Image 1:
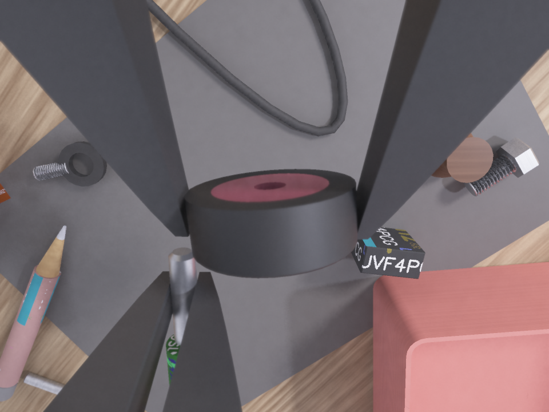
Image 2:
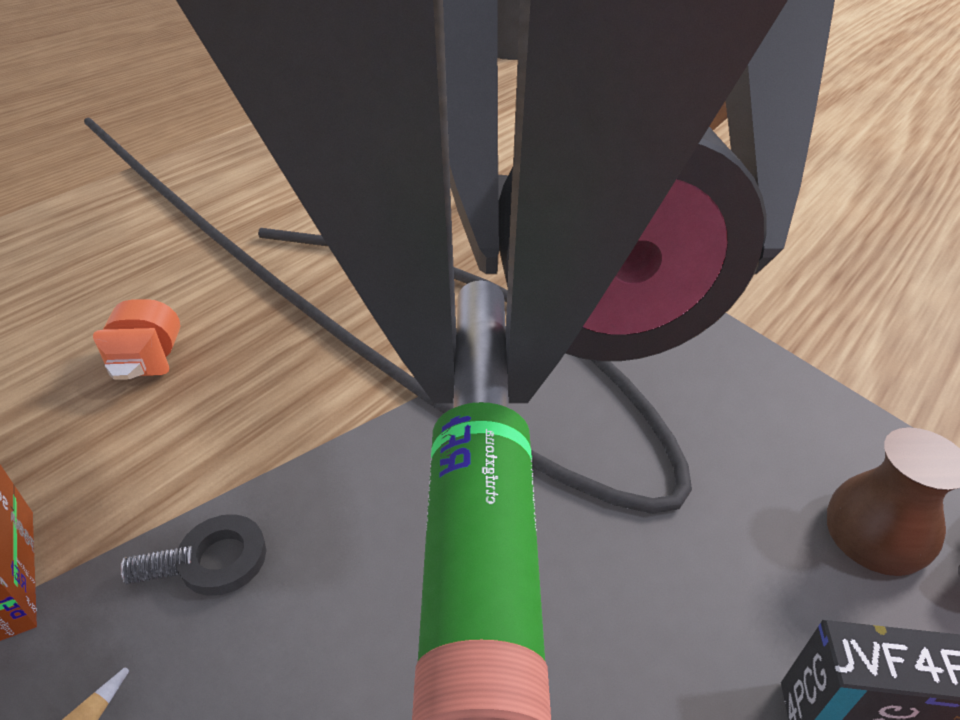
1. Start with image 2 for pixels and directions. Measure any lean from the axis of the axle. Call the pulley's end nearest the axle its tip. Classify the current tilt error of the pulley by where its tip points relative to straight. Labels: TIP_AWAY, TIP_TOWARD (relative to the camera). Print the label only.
TIP_TOWARD
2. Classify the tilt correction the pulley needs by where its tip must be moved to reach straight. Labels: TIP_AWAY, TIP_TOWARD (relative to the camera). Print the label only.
TIP_AWAY
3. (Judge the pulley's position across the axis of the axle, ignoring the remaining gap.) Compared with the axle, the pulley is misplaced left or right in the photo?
Right
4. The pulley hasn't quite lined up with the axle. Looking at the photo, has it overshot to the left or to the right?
It has overshot to the right.
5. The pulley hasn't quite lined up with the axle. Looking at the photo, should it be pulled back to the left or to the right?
It should be pulled back to the left.
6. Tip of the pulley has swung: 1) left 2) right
2
